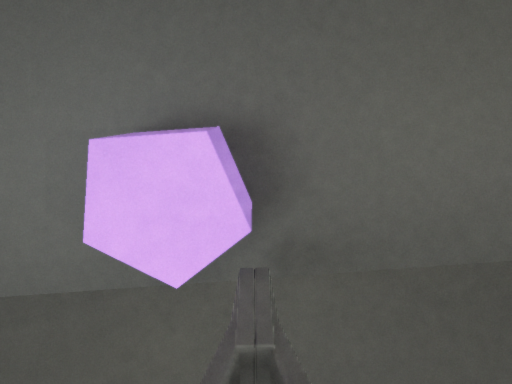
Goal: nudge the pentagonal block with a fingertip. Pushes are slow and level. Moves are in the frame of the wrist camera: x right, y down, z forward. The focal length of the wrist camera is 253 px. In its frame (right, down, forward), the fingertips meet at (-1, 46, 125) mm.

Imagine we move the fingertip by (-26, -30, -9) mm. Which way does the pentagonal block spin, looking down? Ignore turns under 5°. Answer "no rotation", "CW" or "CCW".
no rotation

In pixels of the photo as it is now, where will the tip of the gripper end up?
(197, 228)

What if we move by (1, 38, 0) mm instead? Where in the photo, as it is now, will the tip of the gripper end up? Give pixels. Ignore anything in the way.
(255, 362)

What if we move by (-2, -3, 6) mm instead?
(250, 274)

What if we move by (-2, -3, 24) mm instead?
(251, 264)

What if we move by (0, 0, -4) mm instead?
(254, 288)

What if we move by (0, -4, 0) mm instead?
(254, 277)
